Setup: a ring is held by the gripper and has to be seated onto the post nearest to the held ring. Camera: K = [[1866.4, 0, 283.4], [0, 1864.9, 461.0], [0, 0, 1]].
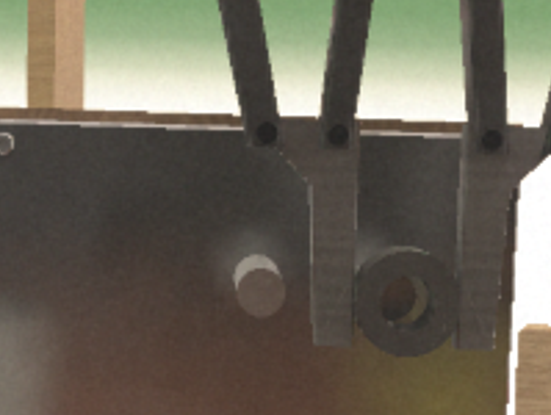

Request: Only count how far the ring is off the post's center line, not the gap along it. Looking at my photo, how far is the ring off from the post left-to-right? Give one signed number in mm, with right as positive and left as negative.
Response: +1.9 mm

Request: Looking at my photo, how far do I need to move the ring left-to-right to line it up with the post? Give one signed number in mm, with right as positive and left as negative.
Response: -1.9 mm
